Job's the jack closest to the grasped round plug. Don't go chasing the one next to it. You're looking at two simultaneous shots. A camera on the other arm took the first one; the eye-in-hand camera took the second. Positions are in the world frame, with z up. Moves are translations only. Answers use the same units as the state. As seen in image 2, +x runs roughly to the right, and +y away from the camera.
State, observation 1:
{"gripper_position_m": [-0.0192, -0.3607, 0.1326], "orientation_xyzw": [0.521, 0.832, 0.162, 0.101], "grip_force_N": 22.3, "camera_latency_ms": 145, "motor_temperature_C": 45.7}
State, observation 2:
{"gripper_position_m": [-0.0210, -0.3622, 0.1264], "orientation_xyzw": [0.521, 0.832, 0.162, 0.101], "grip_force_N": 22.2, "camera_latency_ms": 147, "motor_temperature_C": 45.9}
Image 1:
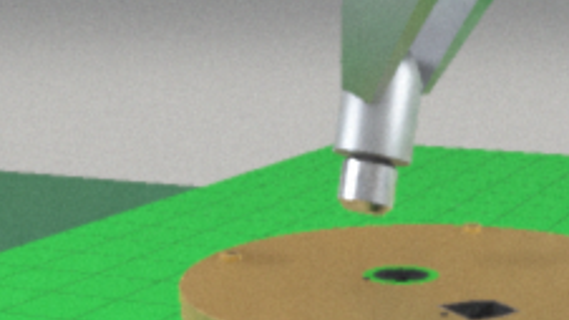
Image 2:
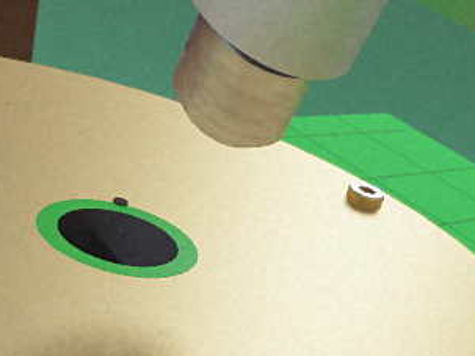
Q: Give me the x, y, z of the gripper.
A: [-0.0210, -0.3622, 0.1264]
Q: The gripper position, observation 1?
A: [-0.0192, -0.3607, 0.1326]
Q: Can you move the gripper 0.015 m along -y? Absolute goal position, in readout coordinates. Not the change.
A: [-0.0210, -0.3772, 0.1264]
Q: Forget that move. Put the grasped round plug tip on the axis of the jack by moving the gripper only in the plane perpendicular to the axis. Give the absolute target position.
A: [-0.0313, -0.3672, 0.1264]
